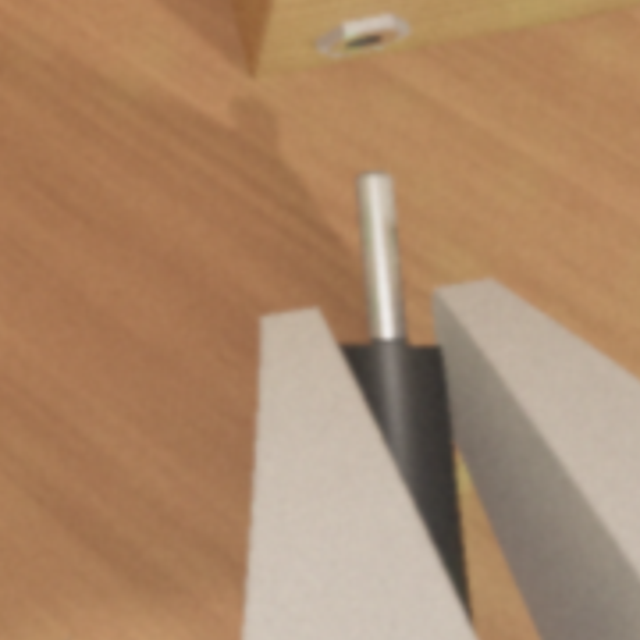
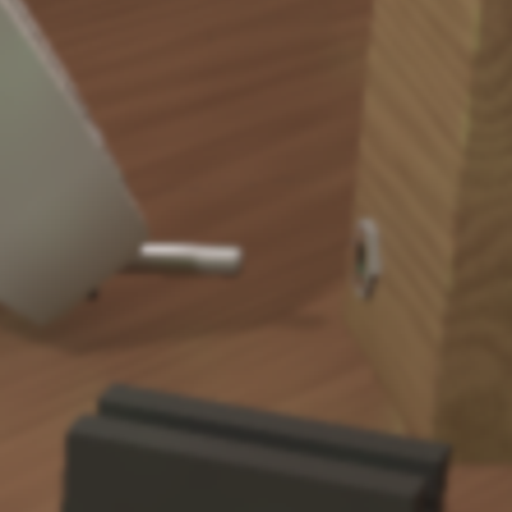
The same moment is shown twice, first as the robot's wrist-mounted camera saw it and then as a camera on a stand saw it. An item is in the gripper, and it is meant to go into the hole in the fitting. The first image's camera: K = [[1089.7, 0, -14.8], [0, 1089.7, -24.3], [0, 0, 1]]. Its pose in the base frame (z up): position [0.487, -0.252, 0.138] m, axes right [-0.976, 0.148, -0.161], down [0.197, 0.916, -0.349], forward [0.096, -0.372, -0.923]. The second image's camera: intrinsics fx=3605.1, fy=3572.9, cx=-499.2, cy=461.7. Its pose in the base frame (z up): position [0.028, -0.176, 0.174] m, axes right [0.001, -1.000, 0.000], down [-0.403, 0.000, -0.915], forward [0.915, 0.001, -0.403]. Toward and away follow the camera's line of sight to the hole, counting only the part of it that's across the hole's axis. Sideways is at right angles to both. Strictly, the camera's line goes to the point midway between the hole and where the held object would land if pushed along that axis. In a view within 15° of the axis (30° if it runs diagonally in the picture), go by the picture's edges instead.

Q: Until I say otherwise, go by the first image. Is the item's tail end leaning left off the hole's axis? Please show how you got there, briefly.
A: Leading end at (372, 172)
30 mm back along its center line: (400, 468)
If it were straight, that would be at (456, 466)
The difference has a component of 55.1 px left
At about 10.32 px/mm, that's 55.1 / 10.32 = 5.3 mm
Its tail end leans asin(5.3 / 30) = 10° that way, so its leading end points right
So: Yes
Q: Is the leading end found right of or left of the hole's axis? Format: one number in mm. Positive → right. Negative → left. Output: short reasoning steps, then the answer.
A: Leading end at (372, 172), hole at (363, 41)
Gap along the axis ≈ 14.5 mm
Pushed straight in, it lands at (337, 50)
Its miss has a component of 27.4 px left
Scale that way ≈ 9.09 px/mm
Offset = 27.4 / 9.09 = 3.0 mm
So: -3.0
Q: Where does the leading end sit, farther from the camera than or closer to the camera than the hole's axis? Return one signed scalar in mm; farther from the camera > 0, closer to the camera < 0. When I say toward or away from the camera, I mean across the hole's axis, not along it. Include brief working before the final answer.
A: The first image: leading end at (372, 172), hole at (363, 41)
The second image: leading end at (242, 262), hole at (361, 259)
Let g be the gap along the axis, d the offset away from the first image's camera, and s the offset to the right in the first image
s ≈ -3.0 mm
In the first image it looks 14.2 mm out along the axis: 0.97 g + 0.25 d = 14.2
In the second image it looks 0.5 mm across the axis (down is positive): 0.99 d + 0.14 s = 0.5
Solving: g = 14.4 mm, d = 0.9 mm
So: 0.9
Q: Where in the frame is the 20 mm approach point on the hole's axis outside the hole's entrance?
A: (415, 216)
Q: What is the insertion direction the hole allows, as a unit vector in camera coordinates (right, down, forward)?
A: [-0.15, -0.92, 0.37]
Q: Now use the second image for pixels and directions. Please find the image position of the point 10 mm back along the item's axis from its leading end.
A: (162, 259)
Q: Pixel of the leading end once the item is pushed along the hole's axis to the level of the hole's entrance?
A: (355, 262)
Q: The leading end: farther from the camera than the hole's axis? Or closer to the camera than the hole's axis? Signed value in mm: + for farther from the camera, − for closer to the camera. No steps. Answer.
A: 3.1
